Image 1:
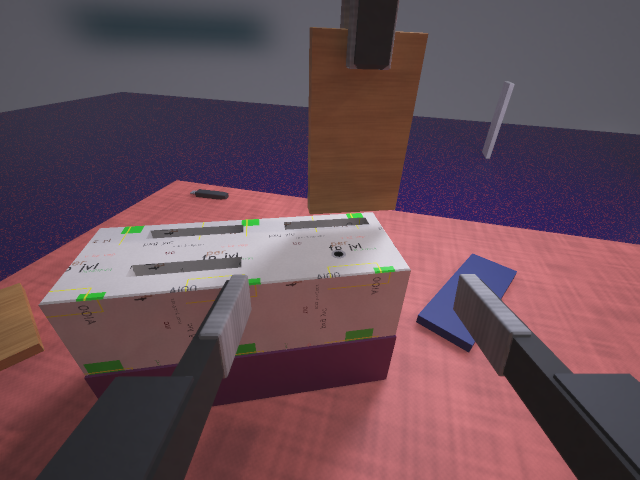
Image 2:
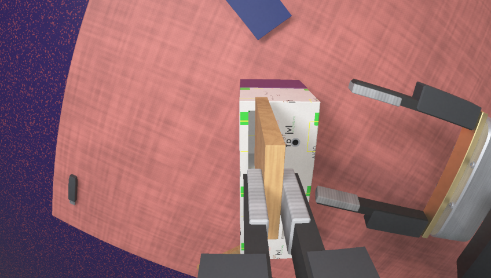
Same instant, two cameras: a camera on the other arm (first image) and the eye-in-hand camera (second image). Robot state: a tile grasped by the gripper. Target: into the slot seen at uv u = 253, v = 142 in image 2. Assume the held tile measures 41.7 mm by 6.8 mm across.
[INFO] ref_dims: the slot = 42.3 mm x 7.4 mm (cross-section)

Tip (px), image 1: [351, 208]
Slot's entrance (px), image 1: [326, 223]
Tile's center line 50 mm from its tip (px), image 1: [363, 94]
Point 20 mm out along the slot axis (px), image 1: [328, 185]
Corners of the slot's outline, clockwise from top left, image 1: [283, 222], [365, 217], [369, 224], [285, 229]
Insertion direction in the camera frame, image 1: [-0.03, 0.83, 0.56]
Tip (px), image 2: [260, 131]
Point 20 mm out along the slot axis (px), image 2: [254, 155]
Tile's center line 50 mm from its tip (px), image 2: [267, 171]
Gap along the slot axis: 9.1 mm
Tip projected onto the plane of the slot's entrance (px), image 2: [259, 126]
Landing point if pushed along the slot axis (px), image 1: [350, 225]

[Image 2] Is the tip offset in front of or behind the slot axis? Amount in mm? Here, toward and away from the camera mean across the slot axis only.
In front, 10.6 mm

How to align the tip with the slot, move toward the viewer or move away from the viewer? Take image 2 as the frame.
Away

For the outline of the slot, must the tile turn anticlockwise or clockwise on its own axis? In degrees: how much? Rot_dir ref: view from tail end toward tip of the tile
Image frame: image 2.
0°

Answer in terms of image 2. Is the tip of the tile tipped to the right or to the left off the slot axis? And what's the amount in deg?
Left, 1°

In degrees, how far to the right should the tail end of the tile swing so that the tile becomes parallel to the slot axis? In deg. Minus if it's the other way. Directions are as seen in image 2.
-1

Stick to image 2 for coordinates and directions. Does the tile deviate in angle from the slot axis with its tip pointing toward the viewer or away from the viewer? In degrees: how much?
0°

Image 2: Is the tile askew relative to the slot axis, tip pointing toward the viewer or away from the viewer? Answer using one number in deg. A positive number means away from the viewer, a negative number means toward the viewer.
0

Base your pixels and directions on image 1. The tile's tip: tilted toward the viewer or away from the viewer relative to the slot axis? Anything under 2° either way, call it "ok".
ok
